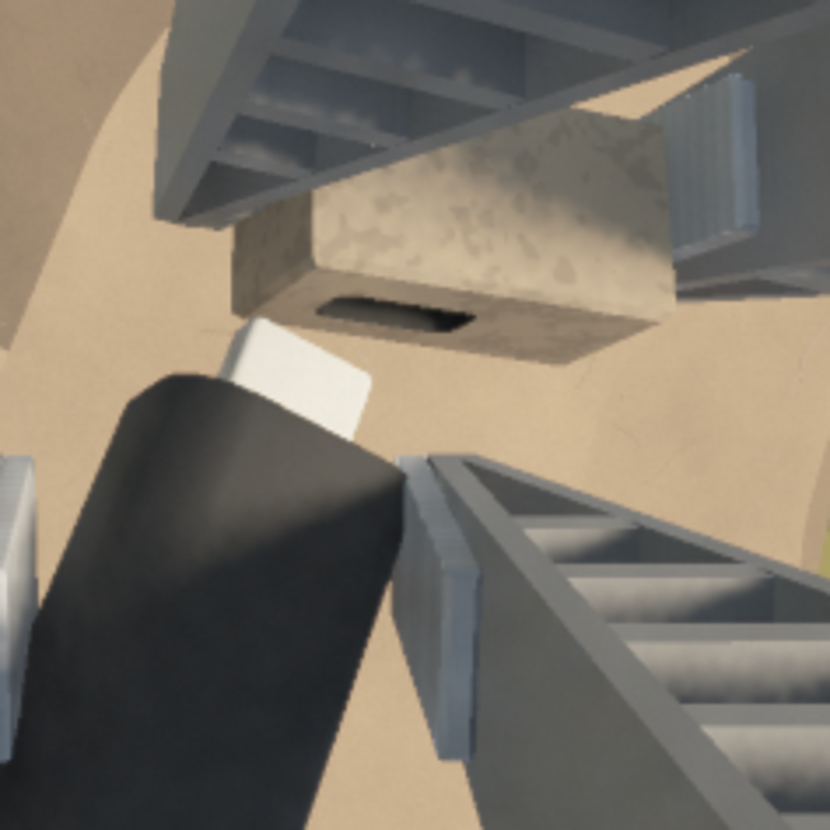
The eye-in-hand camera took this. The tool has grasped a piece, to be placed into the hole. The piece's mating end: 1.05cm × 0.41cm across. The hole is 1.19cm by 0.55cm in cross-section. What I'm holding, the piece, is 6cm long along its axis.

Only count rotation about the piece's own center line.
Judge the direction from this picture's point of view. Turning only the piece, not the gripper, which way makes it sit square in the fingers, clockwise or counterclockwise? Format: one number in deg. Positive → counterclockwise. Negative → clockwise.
22
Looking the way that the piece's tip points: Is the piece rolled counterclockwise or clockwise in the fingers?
Clockwise
